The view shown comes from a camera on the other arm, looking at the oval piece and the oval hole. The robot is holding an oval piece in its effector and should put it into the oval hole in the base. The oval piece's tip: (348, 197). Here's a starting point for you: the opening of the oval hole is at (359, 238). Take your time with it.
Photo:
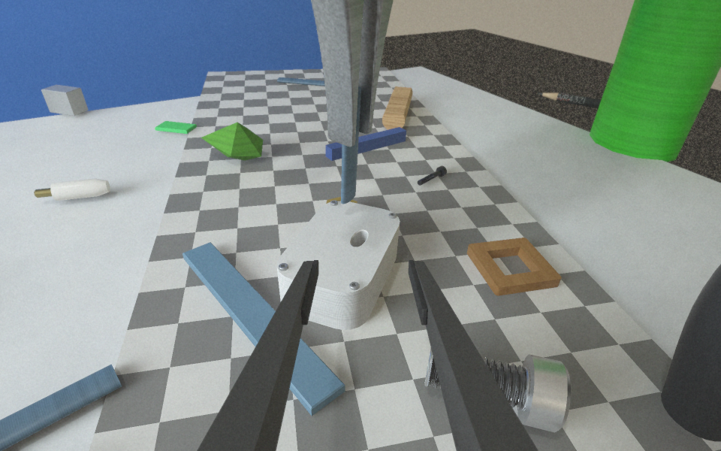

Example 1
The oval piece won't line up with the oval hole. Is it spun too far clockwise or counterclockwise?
It's spun 11.0° too far clockwise.
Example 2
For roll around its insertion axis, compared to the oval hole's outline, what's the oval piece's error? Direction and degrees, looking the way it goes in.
Clockwise 11.0°
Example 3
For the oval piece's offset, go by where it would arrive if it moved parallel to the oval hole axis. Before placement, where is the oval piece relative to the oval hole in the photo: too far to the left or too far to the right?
It's too far to the left.
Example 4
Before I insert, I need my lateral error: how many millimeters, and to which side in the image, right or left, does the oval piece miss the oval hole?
6.2 mm, left
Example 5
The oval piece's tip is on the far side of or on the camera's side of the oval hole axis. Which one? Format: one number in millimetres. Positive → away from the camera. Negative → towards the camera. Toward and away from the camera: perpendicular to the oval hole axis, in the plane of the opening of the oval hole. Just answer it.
+23.9
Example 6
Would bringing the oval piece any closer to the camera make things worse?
No
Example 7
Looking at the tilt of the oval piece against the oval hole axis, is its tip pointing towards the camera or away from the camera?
away
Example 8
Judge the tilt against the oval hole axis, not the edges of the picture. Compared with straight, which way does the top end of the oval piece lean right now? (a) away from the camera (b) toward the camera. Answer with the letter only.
b
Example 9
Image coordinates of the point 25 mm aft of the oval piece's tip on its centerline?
(349, 157)
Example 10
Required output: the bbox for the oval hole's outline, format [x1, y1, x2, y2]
[351, 230, 367, 246]
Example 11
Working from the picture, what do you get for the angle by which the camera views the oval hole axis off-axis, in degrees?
53.7 degrees
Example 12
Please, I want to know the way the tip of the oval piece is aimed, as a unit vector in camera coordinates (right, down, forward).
[-0.05, 0.76, 0.65]
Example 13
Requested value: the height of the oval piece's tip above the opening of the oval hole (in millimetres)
9.1 mm
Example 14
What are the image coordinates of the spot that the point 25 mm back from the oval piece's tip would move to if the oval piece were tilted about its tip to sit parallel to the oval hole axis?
(348, 155)
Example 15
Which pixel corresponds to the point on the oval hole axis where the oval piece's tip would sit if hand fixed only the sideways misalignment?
(359, 223)
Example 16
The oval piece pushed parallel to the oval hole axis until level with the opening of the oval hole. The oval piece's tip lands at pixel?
(348, 212)
